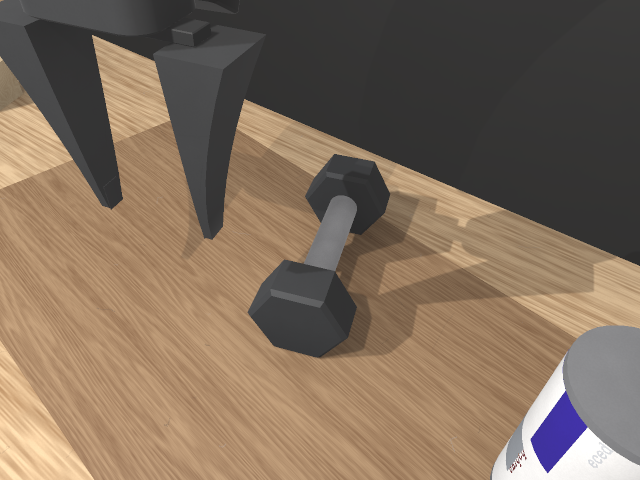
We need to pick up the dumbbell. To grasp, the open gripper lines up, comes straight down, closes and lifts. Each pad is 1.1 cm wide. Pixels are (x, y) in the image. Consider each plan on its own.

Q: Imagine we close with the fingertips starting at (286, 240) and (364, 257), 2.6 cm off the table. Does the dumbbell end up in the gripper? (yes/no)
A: yes

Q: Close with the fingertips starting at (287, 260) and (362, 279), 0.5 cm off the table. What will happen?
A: It's held firmly, and lifts cleanly.
